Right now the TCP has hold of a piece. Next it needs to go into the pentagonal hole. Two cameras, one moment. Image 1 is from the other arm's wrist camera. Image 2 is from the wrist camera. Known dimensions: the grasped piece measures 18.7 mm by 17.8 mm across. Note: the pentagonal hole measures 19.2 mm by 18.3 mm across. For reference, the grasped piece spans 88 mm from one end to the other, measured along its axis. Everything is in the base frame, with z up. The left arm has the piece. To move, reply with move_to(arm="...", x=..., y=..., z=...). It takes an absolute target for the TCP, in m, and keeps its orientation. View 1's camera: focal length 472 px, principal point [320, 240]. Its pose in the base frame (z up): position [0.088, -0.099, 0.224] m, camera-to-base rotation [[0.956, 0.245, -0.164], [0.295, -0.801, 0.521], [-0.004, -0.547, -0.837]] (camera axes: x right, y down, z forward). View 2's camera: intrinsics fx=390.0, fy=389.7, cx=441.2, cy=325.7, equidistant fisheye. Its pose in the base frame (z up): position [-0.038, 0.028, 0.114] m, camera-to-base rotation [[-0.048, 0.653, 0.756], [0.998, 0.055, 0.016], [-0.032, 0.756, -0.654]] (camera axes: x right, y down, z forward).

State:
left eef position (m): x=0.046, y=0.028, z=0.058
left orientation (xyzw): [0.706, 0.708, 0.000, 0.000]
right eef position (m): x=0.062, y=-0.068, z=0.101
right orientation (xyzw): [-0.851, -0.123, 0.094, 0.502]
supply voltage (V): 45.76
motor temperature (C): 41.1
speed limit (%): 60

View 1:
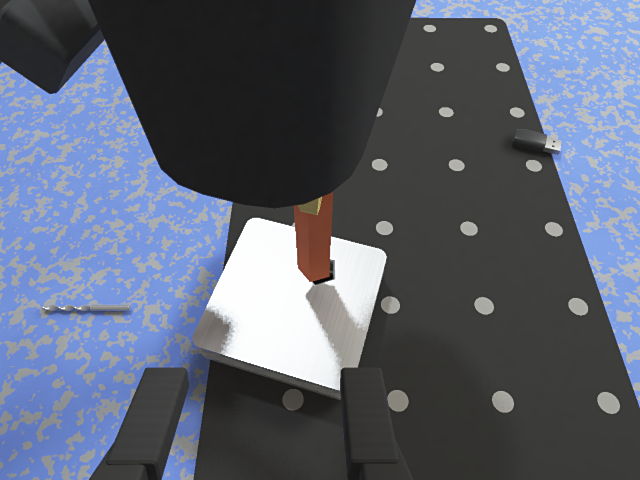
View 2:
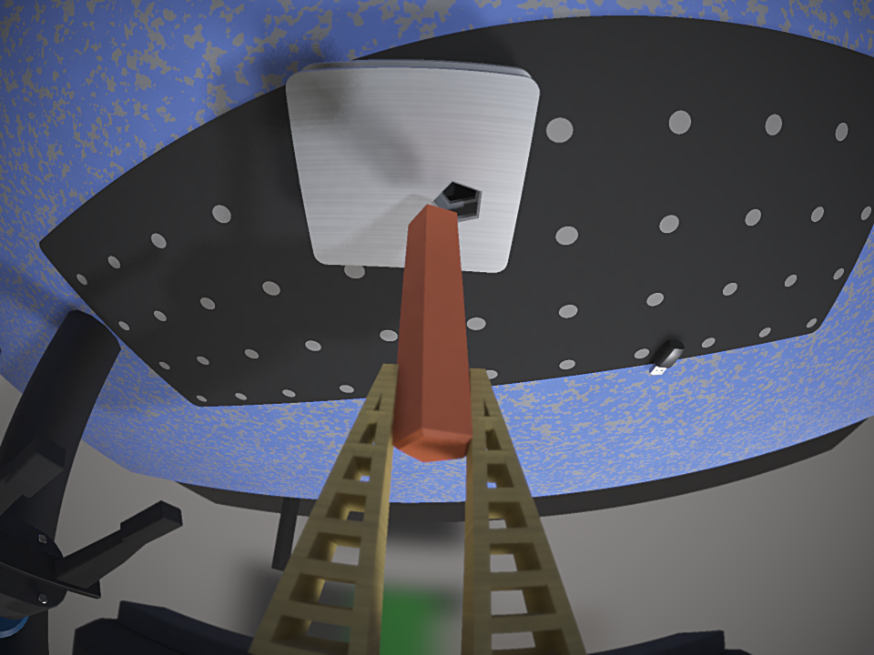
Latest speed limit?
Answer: 60%

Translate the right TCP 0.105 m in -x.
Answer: move_to(arm="right", x=-0.043, y=-0.068, z=0.101)

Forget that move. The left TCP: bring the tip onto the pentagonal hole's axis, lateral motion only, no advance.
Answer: move_to(arm="left", x=0.046, y=0.037, z=0.058)
